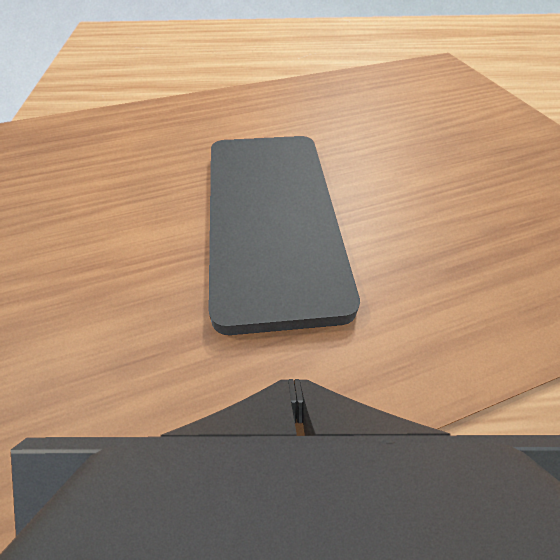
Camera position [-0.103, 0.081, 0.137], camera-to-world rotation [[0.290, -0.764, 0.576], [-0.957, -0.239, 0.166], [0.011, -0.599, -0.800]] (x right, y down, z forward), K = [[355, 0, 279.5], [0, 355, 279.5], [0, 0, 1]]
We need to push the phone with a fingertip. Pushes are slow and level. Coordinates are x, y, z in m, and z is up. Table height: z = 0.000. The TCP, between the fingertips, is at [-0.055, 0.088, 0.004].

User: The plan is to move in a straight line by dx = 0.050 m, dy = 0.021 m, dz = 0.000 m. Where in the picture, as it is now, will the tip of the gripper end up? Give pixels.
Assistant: [279, 275]

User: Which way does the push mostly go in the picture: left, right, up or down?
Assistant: up

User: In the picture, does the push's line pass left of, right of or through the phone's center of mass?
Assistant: Through it

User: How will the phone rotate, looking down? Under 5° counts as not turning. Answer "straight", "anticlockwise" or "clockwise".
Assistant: straight
